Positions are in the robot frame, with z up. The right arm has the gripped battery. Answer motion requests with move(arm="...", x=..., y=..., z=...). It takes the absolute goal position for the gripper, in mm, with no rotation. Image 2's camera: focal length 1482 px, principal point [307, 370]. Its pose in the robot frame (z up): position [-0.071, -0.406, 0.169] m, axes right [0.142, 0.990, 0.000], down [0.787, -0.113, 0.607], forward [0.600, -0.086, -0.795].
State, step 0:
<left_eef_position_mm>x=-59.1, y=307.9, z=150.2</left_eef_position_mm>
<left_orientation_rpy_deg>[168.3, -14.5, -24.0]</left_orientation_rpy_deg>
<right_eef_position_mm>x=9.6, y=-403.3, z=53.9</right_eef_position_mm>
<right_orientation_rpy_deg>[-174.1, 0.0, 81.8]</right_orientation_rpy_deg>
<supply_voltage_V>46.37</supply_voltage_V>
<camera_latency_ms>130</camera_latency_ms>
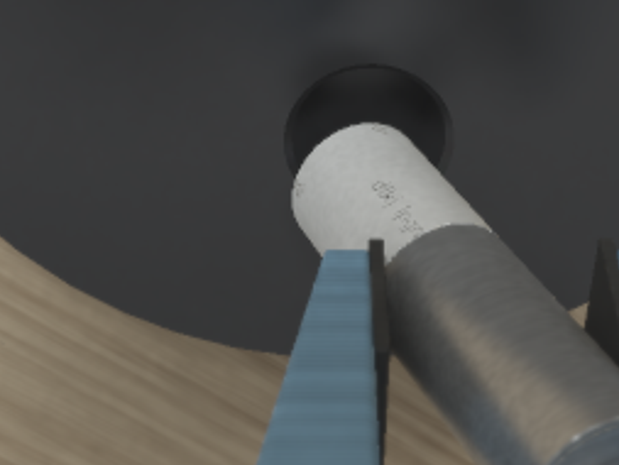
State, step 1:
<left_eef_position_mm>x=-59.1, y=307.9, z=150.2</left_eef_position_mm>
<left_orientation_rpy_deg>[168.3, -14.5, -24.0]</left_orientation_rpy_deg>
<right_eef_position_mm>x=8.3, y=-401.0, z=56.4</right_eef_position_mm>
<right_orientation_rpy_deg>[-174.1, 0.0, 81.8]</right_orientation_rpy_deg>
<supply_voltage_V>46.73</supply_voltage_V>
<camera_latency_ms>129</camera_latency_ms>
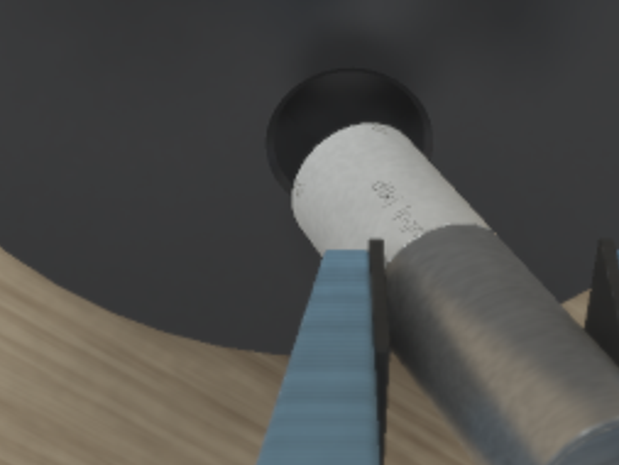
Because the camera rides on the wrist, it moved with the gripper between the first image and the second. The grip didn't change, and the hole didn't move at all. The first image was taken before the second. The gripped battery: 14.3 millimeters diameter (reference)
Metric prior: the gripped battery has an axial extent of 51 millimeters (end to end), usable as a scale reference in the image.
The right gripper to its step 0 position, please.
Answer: move(arm="right", x=9.6, y=-403.3, z=53.9)
